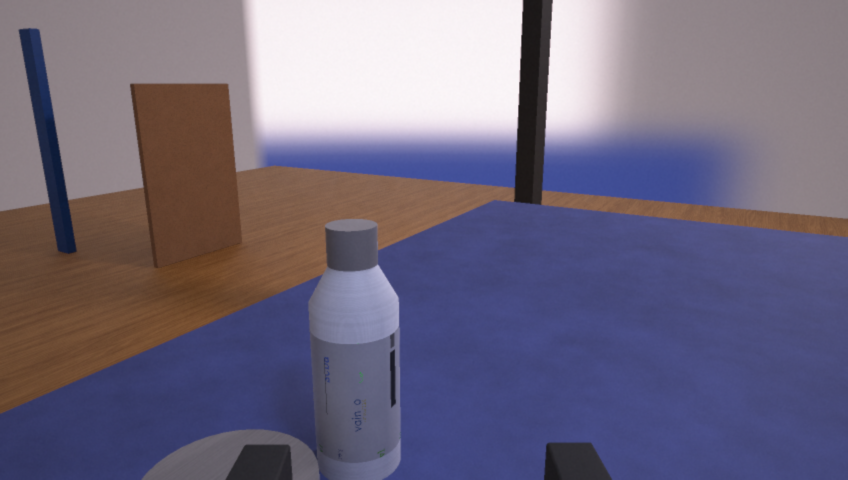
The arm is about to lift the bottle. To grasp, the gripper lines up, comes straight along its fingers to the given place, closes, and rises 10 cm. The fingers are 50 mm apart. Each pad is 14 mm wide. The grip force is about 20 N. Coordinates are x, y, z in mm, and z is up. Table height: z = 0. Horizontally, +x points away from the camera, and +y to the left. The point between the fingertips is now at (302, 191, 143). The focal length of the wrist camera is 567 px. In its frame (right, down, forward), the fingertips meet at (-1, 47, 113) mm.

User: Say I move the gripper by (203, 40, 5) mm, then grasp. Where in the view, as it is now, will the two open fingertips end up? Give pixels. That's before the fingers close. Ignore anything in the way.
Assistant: (302, 218) and (394, 218)

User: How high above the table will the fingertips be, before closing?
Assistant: 148 mm

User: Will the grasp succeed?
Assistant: Yes.
